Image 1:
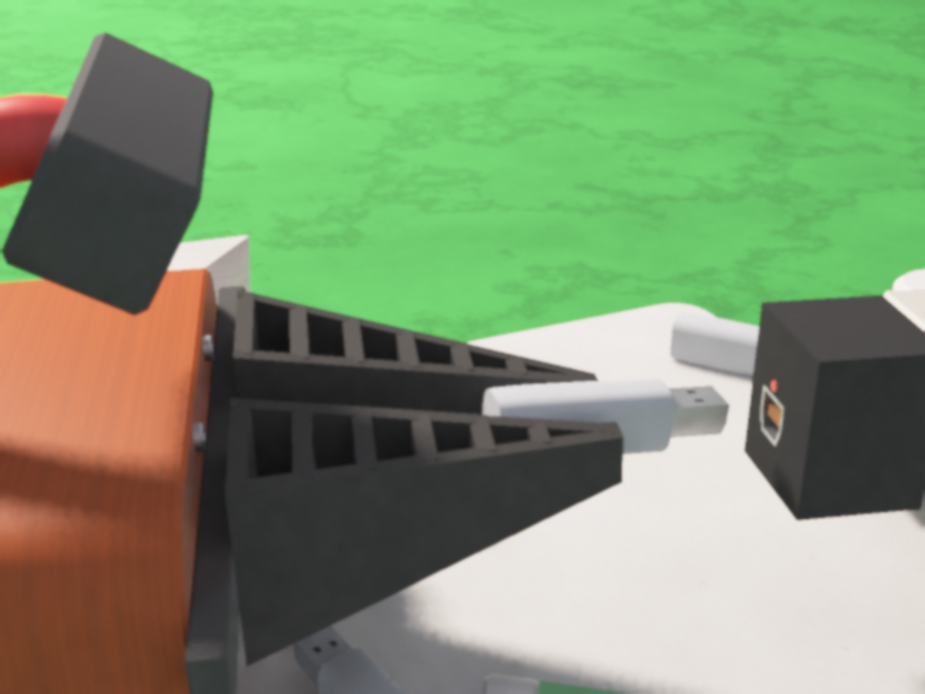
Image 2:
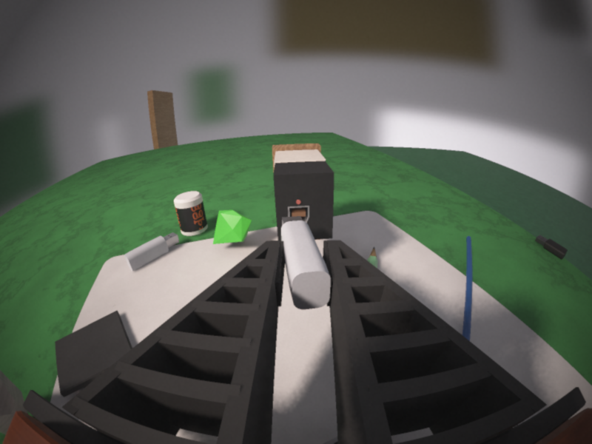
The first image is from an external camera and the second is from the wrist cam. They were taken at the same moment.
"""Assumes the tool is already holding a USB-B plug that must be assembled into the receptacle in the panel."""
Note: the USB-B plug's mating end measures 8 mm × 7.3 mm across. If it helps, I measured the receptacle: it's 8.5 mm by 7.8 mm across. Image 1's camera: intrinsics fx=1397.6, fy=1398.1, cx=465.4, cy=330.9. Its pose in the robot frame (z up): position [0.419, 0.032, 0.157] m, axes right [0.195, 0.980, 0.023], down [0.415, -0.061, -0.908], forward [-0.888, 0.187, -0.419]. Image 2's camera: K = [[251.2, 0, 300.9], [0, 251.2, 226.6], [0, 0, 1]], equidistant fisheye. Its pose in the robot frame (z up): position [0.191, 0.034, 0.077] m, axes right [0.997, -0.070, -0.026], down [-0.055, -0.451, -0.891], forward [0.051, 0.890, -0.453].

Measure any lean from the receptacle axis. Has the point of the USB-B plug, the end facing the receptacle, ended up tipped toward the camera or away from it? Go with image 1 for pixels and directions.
Away from it
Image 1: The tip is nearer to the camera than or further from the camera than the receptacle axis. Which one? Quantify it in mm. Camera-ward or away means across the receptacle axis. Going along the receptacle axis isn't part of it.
Further, 3 mm
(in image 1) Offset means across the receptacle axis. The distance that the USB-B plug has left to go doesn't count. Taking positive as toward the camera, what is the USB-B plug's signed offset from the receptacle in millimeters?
-3 mm
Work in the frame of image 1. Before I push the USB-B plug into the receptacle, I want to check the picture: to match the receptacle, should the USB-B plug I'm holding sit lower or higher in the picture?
lower
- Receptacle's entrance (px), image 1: (771, 417)
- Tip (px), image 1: (718, 411)
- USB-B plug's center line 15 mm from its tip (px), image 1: (648, 415)
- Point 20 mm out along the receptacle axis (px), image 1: (673, 424)
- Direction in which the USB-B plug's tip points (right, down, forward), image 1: [0.96, -0.04, 0.28]
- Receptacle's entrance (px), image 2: (298, 215)
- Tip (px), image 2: (291, 224)
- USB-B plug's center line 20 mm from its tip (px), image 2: (297, 245)
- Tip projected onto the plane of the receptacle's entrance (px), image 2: (290, 215)
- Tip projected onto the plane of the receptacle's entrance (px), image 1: (763, 407)
